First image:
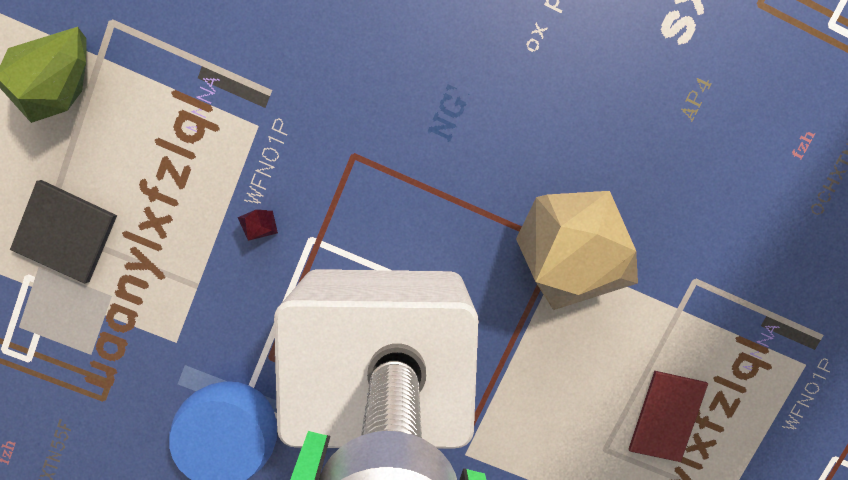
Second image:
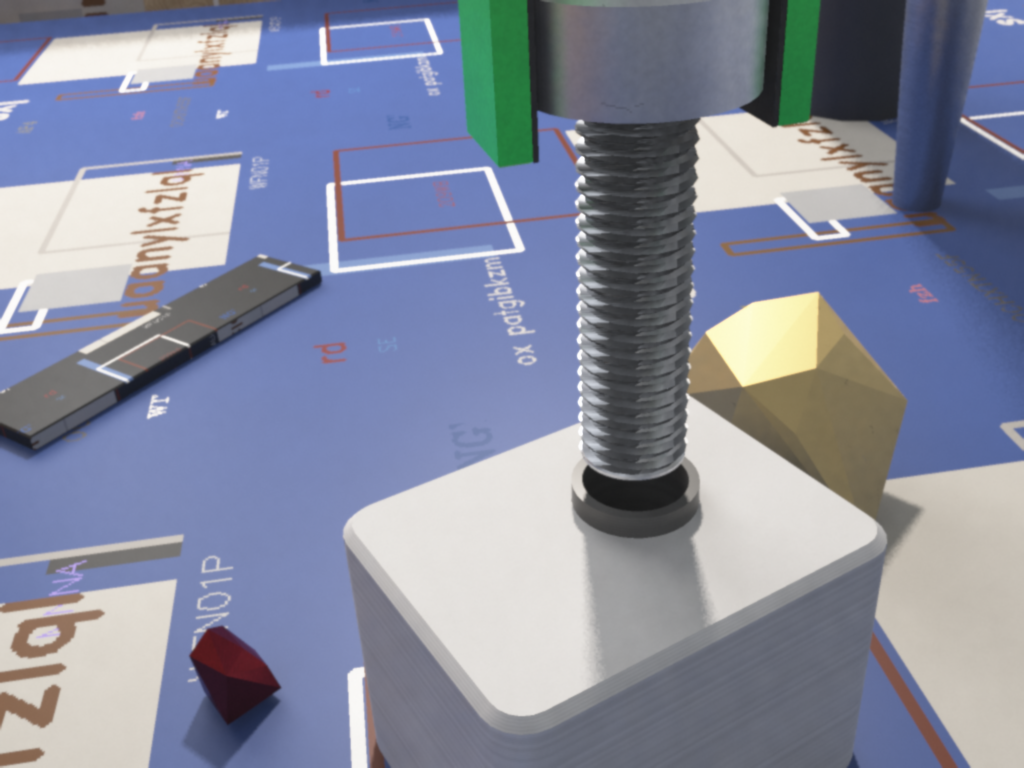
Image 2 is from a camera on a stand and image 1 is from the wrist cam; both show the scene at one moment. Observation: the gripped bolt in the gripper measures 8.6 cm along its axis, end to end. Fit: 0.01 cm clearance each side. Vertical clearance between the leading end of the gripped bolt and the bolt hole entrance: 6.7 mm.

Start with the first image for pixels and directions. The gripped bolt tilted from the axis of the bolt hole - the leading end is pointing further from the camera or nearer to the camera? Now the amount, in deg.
0°

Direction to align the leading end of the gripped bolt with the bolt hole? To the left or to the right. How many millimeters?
Right, 1 mm

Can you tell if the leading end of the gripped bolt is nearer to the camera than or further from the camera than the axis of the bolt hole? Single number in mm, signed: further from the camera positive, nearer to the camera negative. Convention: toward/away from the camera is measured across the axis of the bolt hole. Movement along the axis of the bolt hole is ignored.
0
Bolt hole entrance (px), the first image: [396, 375]
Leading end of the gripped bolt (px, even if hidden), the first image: [394, 383]
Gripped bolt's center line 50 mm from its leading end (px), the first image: [390, 456]
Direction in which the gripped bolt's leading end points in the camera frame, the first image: [-0.03, -0.16, 0.99]
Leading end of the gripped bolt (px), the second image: [632, 451]
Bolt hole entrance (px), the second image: [635, 478]
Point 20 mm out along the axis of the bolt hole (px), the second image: [636, 388]
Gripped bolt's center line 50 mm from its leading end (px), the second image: [635, 198]
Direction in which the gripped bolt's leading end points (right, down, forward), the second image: [0.05, 0.86, 0.51]
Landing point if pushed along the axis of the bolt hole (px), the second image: [632, 480]
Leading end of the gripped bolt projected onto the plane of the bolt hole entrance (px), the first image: [394, 376]
